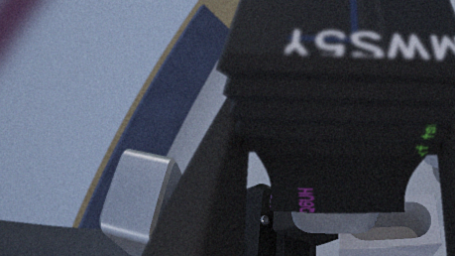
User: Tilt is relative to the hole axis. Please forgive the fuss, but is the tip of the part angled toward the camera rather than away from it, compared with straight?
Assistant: Yes
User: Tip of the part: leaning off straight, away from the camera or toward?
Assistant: Toward
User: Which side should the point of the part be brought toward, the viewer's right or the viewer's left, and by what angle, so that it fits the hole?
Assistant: The viewer's right, 3°
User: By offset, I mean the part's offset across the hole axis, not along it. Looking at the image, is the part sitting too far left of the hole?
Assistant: Yes
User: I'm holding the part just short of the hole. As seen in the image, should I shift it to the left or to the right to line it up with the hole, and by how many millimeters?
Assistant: To the right, 20.5 mm
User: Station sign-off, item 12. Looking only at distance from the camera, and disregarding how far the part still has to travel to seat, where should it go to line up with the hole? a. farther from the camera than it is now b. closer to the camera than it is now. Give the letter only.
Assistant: a
